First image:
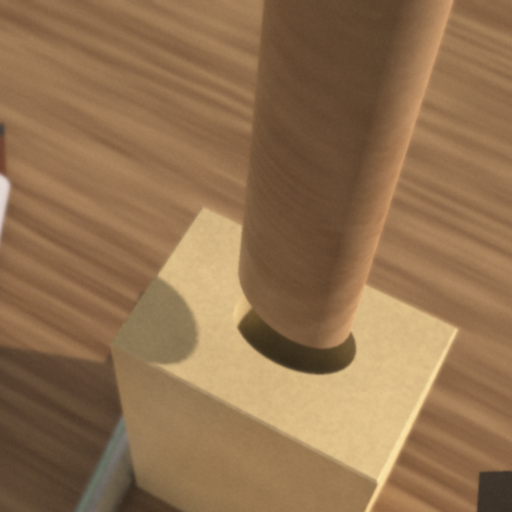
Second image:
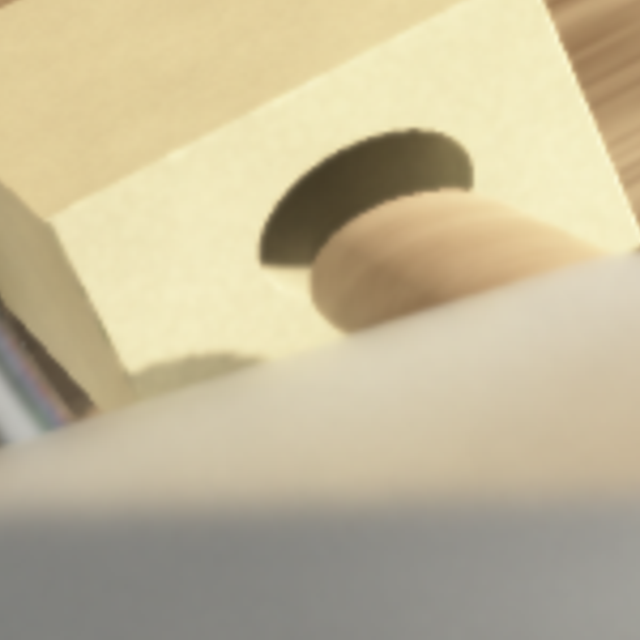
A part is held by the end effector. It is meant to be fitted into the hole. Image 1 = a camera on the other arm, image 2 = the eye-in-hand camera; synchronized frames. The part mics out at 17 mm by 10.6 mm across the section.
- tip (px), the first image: (294,295)
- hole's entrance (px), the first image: (294,330)
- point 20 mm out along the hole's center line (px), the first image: (307,255)
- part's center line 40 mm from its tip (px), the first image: (336,78)
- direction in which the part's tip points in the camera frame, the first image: [0.00, 0.46, 0.89]
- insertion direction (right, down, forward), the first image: [0.02, 0.44, 0.90]
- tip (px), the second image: (426,266)
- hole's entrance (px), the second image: (368,213)
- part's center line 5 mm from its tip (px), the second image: (452,281)
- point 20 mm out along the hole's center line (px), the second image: (468,278)
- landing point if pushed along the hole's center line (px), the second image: (370,229)
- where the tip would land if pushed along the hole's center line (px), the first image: (288,336)
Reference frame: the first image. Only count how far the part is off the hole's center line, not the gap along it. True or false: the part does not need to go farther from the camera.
False
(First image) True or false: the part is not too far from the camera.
True
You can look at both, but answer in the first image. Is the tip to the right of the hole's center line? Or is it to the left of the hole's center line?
left
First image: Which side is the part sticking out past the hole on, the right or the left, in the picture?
left
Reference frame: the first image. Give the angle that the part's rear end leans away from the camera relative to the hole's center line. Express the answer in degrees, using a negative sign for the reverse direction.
1
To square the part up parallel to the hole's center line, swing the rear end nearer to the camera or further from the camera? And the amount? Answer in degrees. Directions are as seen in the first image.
nearer, 1°
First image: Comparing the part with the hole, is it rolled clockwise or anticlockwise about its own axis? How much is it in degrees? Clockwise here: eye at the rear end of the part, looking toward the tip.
clockwise, 19°
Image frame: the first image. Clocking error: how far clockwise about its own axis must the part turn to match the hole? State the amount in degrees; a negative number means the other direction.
-19
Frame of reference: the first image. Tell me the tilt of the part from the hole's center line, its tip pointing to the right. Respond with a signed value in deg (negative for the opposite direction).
-1
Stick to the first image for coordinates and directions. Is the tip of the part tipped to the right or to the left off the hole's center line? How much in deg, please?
left, 1°
